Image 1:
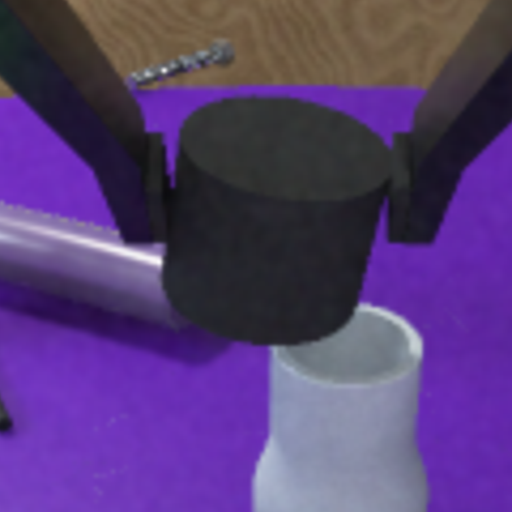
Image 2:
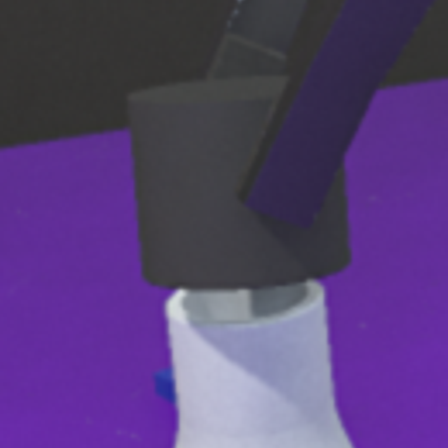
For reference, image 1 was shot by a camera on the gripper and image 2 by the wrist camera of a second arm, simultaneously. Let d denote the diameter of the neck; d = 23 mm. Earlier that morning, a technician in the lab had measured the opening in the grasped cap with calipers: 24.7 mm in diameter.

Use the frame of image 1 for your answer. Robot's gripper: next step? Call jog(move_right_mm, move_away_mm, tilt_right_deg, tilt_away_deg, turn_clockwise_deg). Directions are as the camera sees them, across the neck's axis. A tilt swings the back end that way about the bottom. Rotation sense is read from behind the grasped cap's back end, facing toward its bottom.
jog(13.2, -1.6, -9, 3, 0)
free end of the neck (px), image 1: (347, 341)
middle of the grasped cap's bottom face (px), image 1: (259, 287)
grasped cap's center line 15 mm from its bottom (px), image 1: (275, 205)
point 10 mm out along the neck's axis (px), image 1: (349, 287)
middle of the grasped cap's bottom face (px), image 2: (246, 270)
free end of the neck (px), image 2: (244, 296)
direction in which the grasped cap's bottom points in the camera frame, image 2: [0.07, 0.98, 0.16]
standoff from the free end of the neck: 8.9 mm
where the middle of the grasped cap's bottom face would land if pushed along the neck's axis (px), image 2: (252, 329)
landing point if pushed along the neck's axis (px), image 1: (260, 334)
